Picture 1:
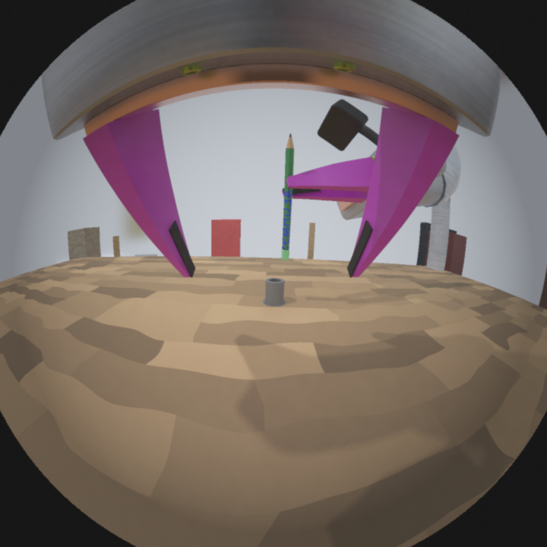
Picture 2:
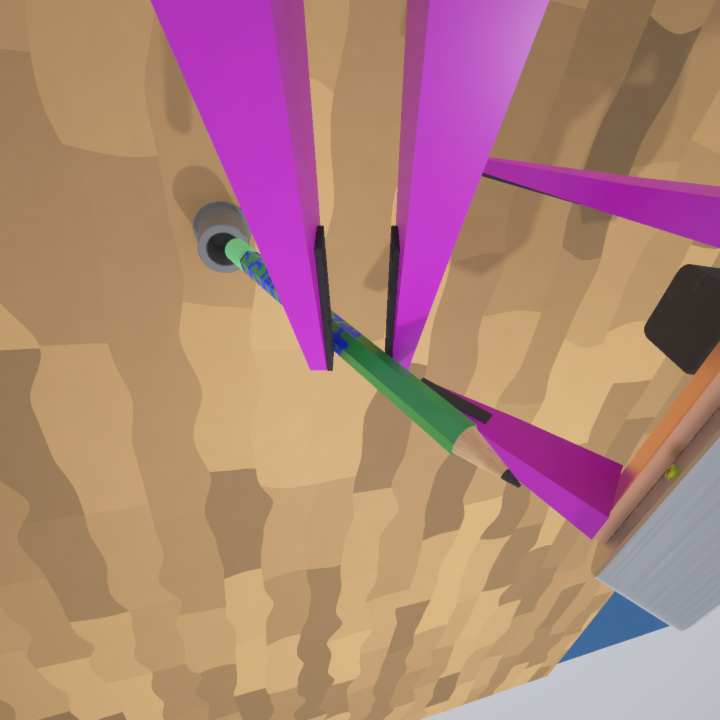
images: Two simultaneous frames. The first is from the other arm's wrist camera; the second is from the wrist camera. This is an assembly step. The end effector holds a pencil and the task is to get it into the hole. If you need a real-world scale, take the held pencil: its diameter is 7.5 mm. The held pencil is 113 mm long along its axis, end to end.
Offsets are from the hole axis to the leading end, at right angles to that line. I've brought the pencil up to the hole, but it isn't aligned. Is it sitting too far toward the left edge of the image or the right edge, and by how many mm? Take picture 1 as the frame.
The right edge, 8.7 mm
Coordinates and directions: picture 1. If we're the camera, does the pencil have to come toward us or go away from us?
away from us
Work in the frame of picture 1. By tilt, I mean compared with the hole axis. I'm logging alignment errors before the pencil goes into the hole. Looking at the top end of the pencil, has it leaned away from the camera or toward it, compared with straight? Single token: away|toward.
toward
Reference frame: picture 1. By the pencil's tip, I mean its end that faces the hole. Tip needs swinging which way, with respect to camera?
Toward the camera.
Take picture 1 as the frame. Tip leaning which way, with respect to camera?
Away from the camera.
